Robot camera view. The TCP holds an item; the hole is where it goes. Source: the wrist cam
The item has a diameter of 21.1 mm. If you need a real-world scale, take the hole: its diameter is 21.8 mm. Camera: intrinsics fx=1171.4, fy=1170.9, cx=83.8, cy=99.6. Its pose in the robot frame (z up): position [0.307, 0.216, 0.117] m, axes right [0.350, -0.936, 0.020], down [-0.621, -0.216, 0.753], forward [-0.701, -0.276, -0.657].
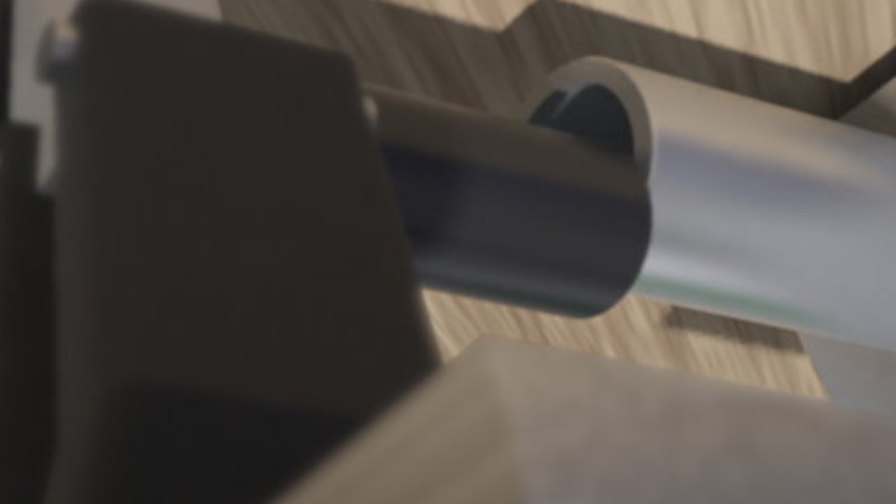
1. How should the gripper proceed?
Shift the item 7.0 mm up in the image and 6.8 mm away from the camera. Then push it straight in.

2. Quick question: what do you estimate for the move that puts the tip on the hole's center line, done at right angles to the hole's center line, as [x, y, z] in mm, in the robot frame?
[0.0, 0.0, -9.8]

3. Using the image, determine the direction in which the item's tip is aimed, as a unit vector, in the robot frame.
[0.00, -1.00, 0.00]

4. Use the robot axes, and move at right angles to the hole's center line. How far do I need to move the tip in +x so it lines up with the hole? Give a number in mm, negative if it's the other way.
0.0
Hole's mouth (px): (568, 166)
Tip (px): (584, 230)
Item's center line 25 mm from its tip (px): (401, 188)
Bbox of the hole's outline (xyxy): [510, 80, 634, 253]
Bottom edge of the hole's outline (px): (547, 251)
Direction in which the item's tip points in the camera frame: [0.94, 0.22, 0.28]
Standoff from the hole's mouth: 1.2 mm
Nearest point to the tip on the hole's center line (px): (560, 164)
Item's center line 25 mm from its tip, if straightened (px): (401, 188)
